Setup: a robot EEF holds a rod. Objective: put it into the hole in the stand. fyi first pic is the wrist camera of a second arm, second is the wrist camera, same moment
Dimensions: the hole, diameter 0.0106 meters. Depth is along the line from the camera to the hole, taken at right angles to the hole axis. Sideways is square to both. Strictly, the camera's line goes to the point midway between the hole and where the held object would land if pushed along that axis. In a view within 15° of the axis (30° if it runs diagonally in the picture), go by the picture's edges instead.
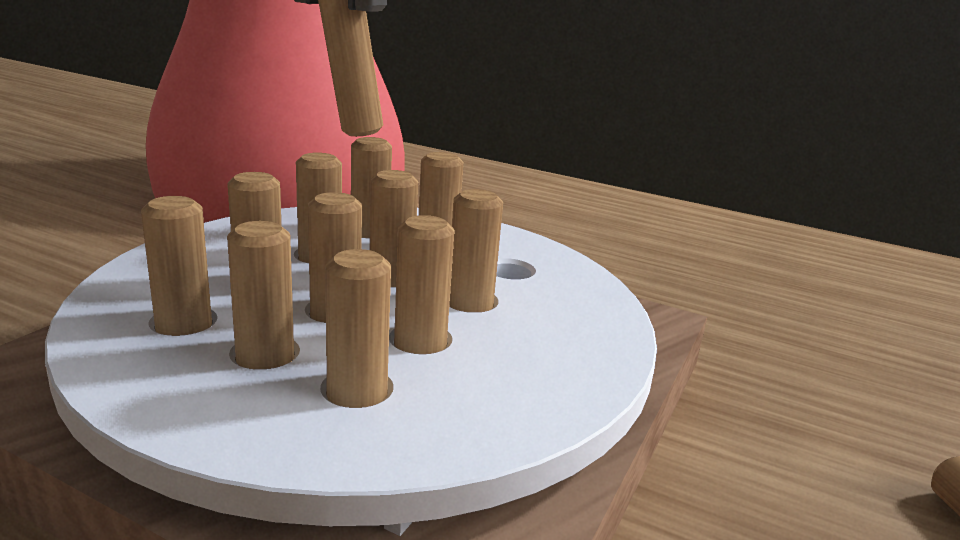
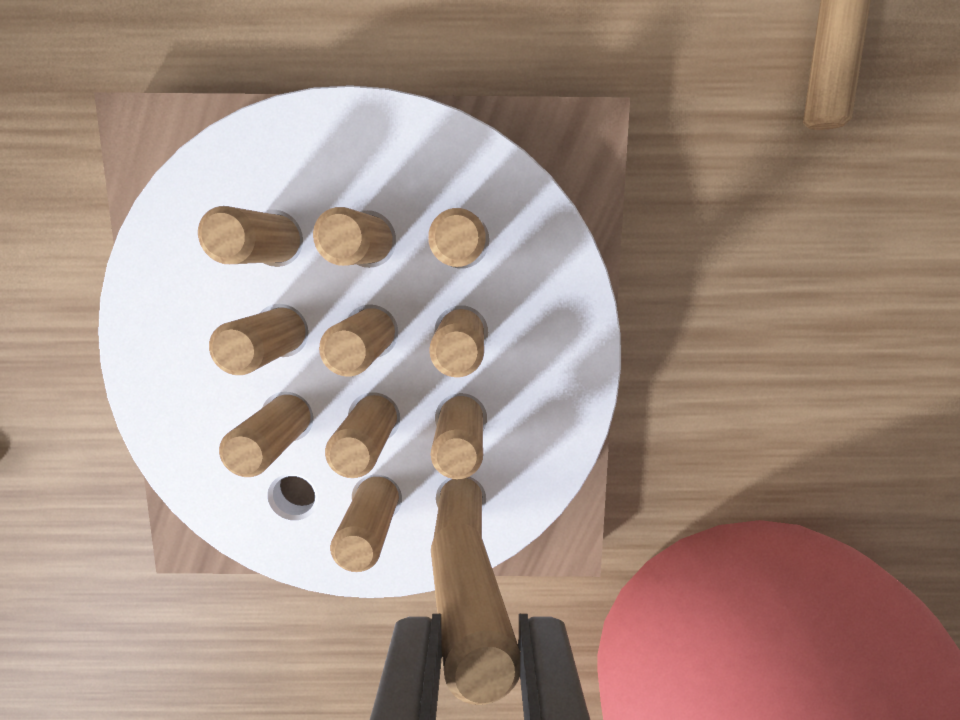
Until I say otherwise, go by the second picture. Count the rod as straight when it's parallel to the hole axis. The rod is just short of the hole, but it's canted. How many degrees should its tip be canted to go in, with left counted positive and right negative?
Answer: -5°

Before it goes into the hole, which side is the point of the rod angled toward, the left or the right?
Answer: It's angled toward the left.

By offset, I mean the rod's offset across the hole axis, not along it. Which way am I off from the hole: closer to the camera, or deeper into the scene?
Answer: Closer to the camera.

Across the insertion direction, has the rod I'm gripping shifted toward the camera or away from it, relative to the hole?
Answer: It has shifted toward the camera.

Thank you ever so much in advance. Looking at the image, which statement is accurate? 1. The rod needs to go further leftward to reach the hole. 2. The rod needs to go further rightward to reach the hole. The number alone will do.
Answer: 1

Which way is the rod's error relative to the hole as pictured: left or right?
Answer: Right

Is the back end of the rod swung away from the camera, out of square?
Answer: No
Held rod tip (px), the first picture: (363, 132)
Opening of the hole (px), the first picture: (510, 268)
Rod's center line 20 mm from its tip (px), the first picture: (349, 49)
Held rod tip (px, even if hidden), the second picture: (456, 546)
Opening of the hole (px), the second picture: (292, 497)
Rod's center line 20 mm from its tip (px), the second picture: (469, 603)
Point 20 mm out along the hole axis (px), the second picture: (259, 540)
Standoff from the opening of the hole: 27 mm
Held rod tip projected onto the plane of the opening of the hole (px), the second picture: (461, 485)
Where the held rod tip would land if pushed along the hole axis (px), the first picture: (362, 233)
